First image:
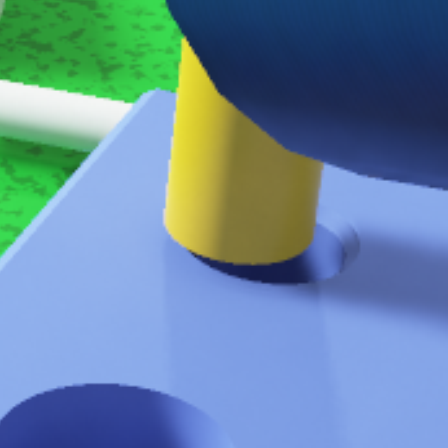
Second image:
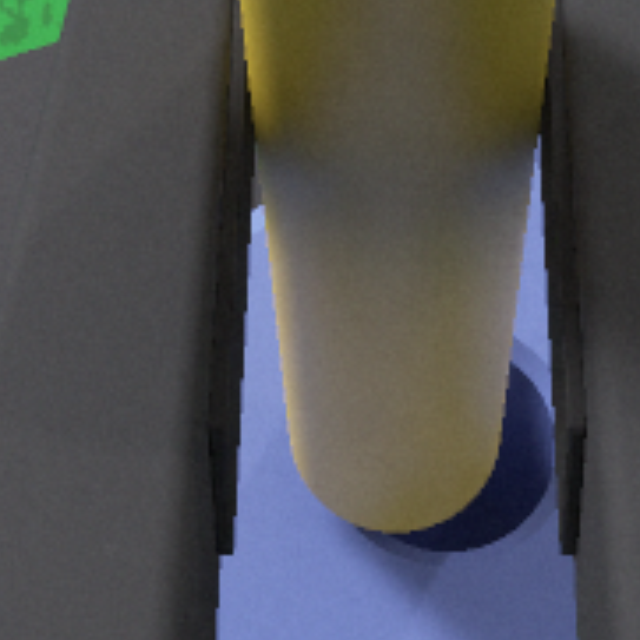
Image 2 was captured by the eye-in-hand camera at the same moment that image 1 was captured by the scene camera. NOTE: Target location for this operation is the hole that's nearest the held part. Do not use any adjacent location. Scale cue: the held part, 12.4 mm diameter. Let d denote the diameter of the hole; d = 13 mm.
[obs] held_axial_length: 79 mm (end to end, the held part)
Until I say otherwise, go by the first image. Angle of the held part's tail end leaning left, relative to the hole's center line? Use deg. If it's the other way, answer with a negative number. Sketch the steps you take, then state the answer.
Tip at (239, 225)
10 mm back along its center line: (252, 119)
If it were straight, that would be at (251, 118)
The difference has a component of 0.5 px right
At about 12.43 px/mm, that's 0.5 / 12.43 = 0.0 mm
Its tail end leans asin(0.0 / 10) = 0° that way
Final answer: 0
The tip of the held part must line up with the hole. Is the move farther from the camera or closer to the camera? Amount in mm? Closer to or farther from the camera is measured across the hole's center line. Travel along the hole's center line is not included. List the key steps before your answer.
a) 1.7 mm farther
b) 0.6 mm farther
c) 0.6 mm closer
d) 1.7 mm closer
The first image: tip at (239, 225), hole at (269, 236)
The second image: tip at (395, 428), hole at (447, 439)
Let g be the gap along the axis, d the offset away from the first image's camera, and s the offset to the right in the first image
s ≈ -2.6 mm
In the first image it looks 0.6 mm out along the axis: 0.86 g + 0.5 d = 0.6
In the second image it looks 0.5 mm out along the axis: 0.28 g + 0.8 d - 0.53 s = 0.5
Solving: g = 1.7 mm, d = -1.7 mm
Final answer: a
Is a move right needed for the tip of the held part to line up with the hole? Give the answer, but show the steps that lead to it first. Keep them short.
Tip at (239, 225), hole at (269, 236)
Gap along the axis ≈ 1.8 mm
Pushed straight in, it lands at (237, 243)
Its miss has a component of 31.3 px left
Scale that way ≈ 12.09 px/mm
Offset = 31.3 / 12.09 = 2.6 mm
Final answer: yes
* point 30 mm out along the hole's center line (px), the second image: (457, 265)
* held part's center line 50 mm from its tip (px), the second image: (397, 91)
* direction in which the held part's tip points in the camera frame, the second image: [0.00, 0.43, 0.90]
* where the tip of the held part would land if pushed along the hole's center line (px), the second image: (395, 436)
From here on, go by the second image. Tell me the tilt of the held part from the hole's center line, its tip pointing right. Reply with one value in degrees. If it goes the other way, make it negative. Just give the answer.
0
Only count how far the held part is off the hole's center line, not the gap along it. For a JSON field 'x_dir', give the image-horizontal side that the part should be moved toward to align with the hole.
right
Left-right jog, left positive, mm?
-3.1 mm
